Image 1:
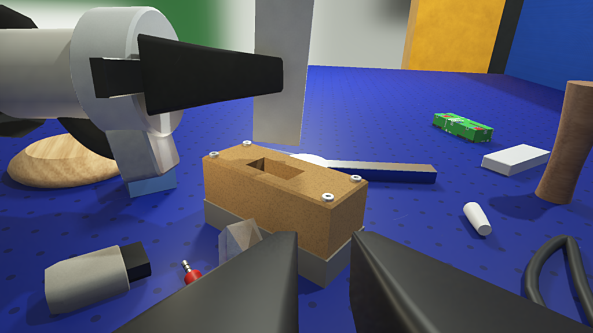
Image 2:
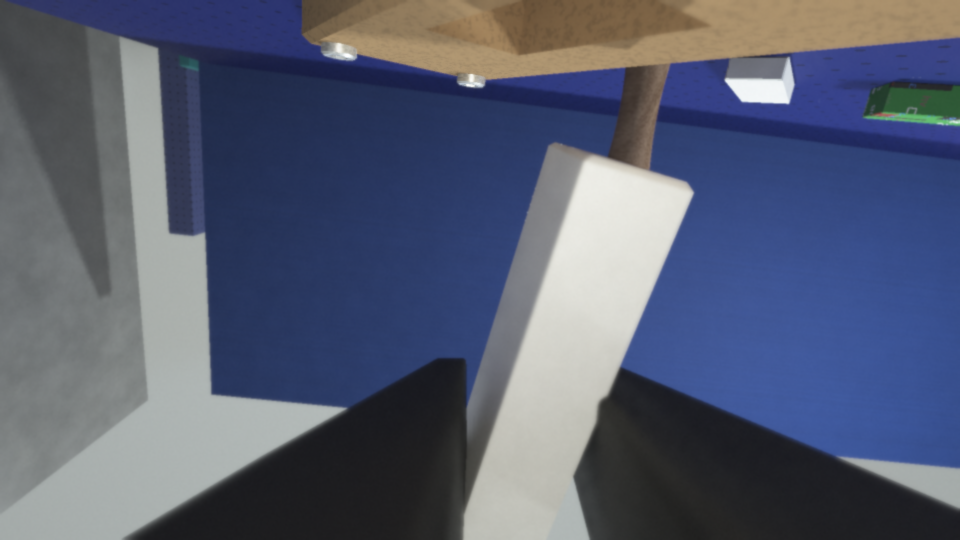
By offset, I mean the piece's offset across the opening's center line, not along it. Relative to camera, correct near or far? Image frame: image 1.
Near
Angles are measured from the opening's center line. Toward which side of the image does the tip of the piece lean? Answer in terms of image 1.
Left
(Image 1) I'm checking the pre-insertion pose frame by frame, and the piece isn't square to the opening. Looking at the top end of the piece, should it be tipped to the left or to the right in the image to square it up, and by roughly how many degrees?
To the left, about 2°
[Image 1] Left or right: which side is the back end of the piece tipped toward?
Right
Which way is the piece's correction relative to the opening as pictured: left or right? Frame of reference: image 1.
Left
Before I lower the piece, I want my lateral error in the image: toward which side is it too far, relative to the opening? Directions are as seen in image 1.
The right.
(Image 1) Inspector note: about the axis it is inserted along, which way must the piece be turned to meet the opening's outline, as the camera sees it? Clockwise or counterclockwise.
clockwise
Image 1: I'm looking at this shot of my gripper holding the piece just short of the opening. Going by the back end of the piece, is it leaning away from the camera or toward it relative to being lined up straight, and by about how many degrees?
Toward the camera, 9°
